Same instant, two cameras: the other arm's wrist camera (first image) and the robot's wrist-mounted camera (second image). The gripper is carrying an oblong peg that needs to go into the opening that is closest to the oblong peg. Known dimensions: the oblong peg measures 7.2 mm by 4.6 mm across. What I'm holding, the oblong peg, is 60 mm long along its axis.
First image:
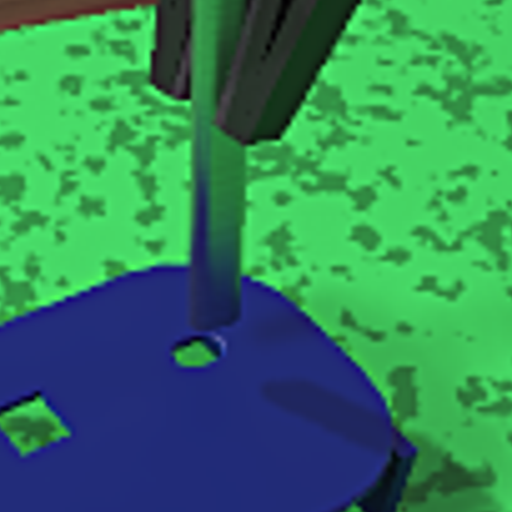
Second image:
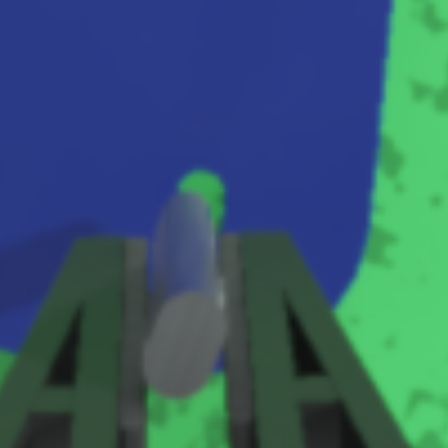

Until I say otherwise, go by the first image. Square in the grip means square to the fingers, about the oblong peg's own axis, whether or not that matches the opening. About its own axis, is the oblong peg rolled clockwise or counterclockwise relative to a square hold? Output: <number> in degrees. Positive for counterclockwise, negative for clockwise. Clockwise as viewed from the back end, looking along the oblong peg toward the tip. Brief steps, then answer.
Across its tip, its midline runs from (188, 323) to (238, 309)
Square in the fingers, that would run from (194, 329) to (233, 303)
So it's rolled about 23° clockwise
=> -23

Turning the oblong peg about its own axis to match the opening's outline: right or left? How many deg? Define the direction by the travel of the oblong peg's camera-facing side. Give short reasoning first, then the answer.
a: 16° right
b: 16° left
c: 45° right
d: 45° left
Across its tip, its midline runs from (188, 323) to (238, 309)
Matched to the opening, that would run from (192, 327) to (235, 305)
So it's rolled about 16° left
=> a

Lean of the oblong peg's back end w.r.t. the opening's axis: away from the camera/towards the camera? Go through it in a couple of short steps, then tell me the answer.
If it were straight, the oblong peg would be seen about 47° from end-on
It's seen about 45° from end-on
Its back end leans 47 - 45 = 2° towards the camera, so its tip points away from the camera
=> towards

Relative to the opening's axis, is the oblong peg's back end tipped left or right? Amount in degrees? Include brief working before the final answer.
Tip at (213, 316)
30 mm back along its center line: (219, 141)
If it were straight, that would be at (252, 140)
The difference has a component of 31.8 px left
At about 8.29 px/mm, that's 31.8 / 8.29 = 3.8 mm
Its back end leans asin(3.8 / 30) = 7° that way, so its tip points right
=> left, 7°

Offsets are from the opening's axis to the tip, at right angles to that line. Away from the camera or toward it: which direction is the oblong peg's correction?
Away from the camera.

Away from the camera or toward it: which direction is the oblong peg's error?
Toward the camera.
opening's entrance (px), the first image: (199, 349)
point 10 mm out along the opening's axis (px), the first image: (210, 297)
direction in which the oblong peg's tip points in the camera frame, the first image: [0.09, 0.63, 0.77]
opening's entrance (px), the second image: (199, 208)
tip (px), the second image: (182, 225)
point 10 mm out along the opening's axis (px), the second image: (193, 232)
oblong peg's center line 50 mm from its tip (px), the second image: (184, 318)
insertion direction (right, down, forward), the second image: [0.00, -0.09, 1.00]
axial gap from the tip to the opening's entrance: 7.4 mm
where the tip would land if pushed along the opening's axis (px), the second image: (187, 208)
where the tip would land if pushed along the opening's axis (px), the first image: (205, 355)

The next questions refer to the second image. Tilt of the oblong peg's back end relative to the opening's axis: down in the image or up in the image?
up
